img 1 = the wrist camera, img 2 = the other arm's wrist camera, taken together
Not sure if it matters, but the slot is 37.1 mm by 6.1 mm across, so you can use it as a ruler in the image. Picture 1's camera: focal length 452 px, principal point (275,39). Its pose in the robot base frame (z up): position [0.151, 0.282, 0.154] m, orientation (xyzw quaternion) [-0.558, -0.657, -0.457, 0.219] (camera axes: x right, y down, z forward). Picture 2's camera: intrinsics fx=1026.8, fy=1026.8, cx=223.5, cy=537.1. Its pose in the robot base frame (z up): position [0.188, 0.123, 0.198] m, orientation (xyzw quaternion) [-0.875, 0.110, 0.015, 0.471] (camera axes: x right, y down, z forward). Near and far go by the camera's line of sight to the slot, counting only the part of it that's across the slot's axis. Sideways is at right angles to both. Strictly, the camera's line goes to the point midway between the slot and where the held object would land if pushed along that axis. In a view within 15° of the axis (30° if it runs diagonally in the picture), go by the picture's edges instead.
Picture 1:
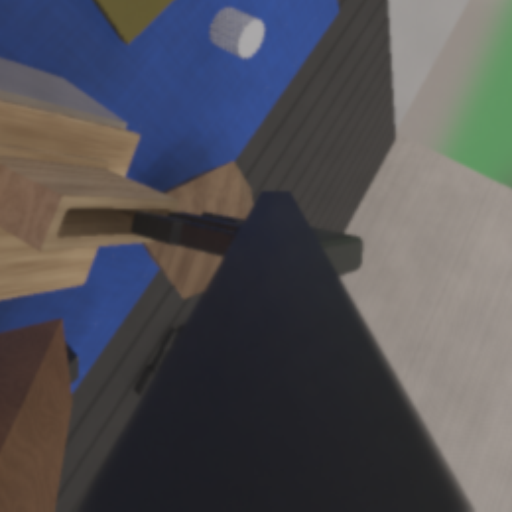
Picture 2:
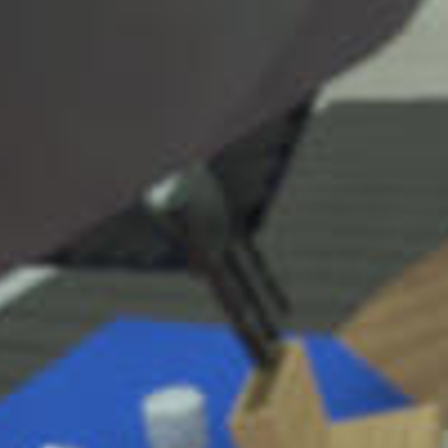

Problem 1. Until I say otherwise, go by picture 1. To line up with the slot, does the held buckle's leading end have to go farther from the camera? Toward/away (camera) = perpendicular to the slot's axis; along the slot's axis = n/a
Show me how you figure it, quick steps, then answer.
Picture 1: leading end at (173,221), slot at (122,221)
Picture 2: leading end at (276,339), slot at (266,378)
Let g be the gap along the axis, d the offset away from picture 1's camera, and s the offset downward in picture 1
s ≈ -5.0 mm
In picture 1 it looks 12.2 mm out along the axis: 0.8 g + 0.6 d + 0.02 s = 12.2
In picture 2 it looks 5.7 mm across the axis (right is positive): 0.55 d + 0.84 s = 5.7
Solving: g = 1.9 mm, d = 18.0 mm
=> No
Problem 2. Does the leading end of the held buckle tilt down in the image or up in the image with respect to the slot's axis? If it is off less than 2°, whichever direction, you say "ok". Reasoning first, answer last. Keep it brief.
Leading end at (173,221)
30 mm back along its center line: (271,244)
If it were straight, that would be at (269,265)
The difference has a component of 20.2 px up in the image
At about 4.51 px/mm, that's 20.2 / 4.51 = 4.5 mm
Its tail end leans asin(4.5 / 30) = 9° that way, so its leading end points down in the image
=> Down
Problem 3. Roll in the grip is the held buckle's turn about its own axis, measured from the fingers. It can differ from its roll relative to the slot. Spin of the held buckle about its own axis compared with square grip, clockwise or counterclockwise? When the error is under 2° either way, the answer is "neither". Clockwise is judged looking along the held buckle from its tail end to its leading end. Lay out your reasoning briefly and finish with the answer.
Across its leading end, its midline runs from (171,232) to (175,211)
Square in the fingers, that would run from (173,231) to (173,212)
So it's rolled about 19° clockwise
=> Clockwise
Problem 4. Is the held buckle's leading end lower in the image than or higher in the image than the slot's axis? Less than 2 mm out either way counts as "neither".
Higher
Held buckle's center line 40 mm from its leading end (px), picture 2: (201,202)
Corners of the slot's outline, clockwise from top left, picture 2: (269,349), (291,344), (263,411), (239,416)
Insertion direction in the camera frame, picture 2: [0.32, 0.81, 0.49]
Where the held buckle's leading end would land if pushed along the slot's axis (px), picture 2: (279,346)
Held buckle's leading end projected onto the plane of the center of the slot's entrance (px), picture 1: (168,219)
